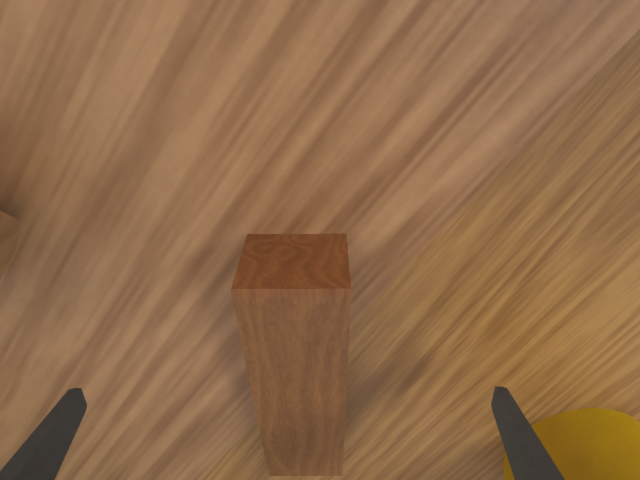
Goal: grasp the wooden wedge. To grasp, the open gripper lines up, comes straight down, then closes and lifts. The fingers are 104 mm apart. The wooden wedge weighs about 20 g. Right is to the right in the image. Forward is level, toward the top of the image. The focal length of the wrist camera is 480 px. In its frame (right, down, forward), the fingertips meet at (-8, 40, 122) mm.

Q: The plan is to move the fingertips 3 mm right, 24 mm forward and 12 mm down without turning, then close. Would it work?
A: Yes.
